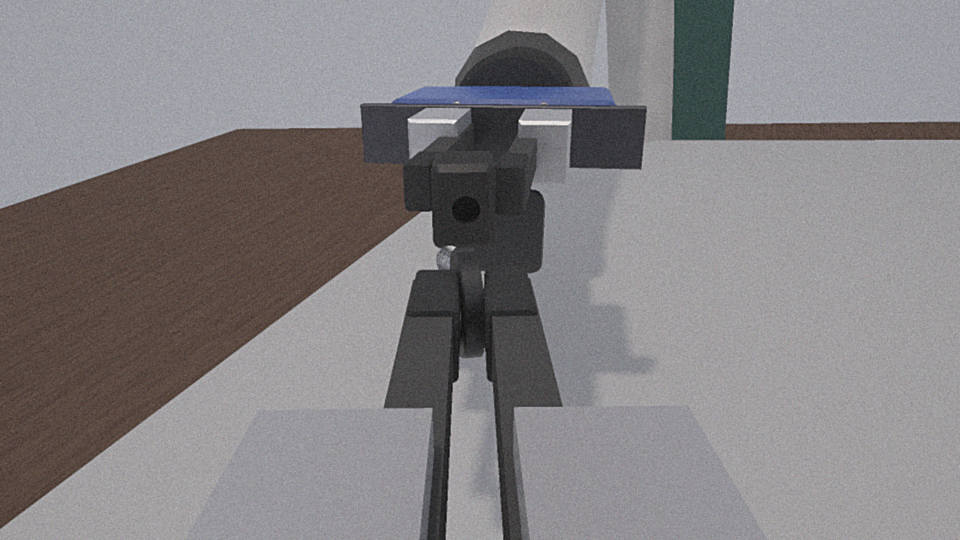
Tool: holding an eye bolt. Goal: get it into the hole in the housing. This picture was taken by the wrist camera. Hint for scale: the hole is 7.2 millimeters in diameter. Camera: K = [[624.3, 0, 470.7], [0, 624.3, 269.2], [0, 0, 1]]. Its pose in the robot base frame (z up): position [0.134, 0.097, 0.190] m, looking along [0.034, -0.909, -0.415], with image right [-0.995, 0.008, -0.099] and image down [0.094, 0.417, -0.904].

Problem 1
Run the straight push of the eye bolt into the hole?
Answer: Not yet. Swing the eye bolt's back end 9.3° left, pivoting on its leading end. Move the eye bolt 3.4 mm right and 3.9 mm to the near side. Then slide it straight in.

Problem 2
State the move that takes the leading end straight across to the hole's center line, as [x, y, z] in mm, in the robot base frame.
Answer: [-4.0, -0.2, 3.3]

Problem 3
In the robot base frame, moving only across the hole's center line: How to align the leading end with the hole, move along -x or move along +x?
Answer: -x

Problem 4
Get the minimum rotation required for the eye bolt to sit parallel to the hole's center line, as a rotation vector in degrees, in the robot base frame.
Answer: [1, 0, -9]
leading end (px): (449, 258)
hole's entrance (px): (466, 210)
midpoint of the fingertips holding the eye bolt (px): (471, 302)
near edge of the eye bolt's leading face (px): (449, 245)
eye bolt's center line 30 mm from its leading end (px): (472, 318)
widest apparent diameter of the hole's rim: 29 px
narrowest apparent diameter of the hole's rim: 27 px
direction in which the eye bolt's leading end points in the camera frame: [-0.17, -0.36, 0.92]
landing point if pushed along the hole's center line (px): (451, 224)
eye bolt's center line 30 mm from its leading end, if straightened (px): (443, 319)
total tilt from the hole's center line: 9.3°
